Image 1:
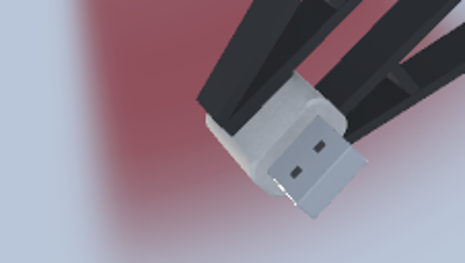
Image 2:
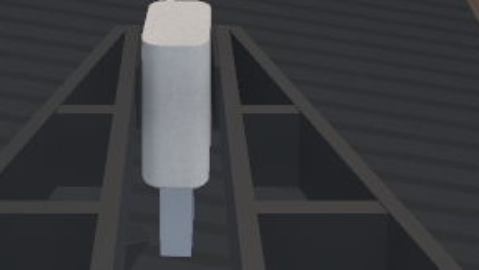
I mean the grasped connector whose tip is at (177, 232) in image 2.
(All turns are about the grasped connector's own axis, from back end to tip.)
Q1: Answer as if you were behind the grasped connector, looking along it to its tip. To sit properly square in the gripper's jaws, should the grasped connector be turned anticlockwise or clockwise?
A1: Anticlockwise
